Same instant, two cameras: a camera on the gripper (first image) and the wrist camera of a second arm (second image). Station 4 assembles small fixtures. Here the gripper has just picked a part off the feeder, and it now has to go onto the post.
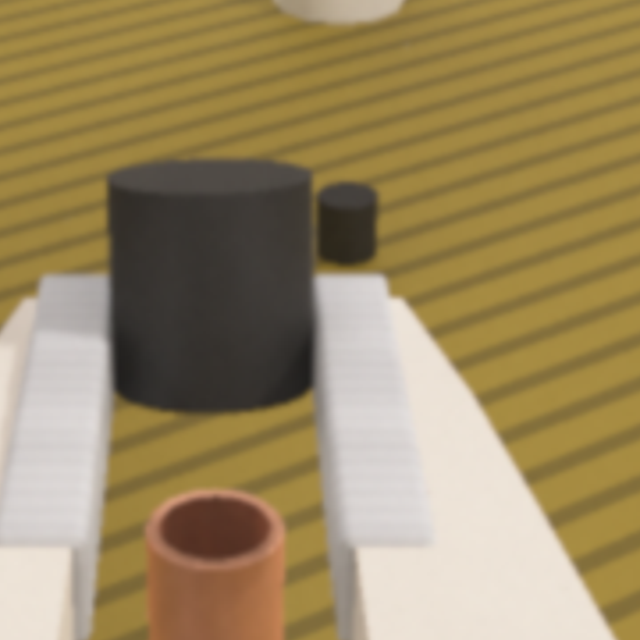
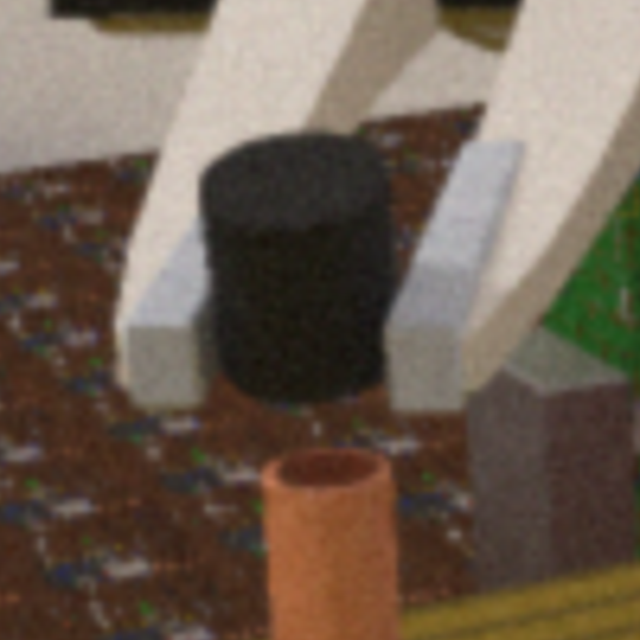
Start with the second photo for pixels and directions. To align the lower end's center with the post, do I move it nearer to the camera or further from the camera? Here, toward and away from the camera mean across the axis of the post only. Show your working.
The second photo: lower end at [312, 353], post at [327, 469]
The first photo: lower end at [214, 387], post at [215, 526]
Let g be the gap along the axis, d the offset away from the second photo's camera, and s the offset to the right in the second photo
s ≈ -0.6 mm
In the second photo it looks 9.2 mm out along the axis: 0.94 g + 0.34 d = 9.2
In the first photo it looks 10.5 mm out along the axis: 0.82 g - 0.55 d - 0.12 s = 10.5
Solving: g = 10.8 mm, d = -2.8 mm
Final answer: further
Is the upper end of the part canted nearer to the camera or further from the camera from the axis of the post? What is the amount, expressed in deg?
nearer, 15°
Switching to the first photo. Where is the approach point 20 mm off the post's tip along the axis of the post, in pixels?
[213, 299]
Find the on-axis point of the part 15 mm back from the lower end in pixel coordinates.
[209, 193]
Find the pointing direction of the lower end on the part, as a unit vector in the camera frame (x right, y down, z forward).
[0.02, 0.97, 0.22]
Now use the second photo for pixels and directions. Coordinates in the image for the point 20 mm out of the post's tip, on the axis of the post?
[313, 234]
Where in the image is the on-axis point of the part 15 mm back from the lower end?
[294, 193]
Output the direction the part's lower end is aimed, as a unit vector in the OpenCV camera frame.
[0.10, 0.92, 0.37]
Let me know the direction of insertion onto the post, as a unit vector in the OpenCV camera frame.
[0.06, 0.99, 0.11]
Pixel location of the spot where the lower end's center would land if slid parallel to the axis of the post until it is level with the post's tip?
[320, 481]
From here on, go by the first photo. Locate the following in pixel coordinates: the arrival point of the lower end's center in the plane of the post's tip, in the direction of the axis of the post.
[214, 505]
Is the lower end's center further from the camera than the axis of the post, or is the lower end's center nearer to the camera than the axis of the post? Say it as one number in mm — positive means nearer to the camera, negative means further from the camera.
-2.9
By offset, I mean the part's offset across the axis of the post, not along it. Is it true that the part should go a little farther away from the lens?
No
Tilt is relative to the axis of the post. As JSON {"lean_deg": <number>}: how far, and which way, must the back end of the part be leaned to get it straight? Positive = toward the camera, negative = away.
{"lean_deg": 15}
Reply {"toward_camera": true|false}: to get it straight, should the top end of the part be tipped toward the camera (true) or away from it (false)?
{"toward_camera": true}
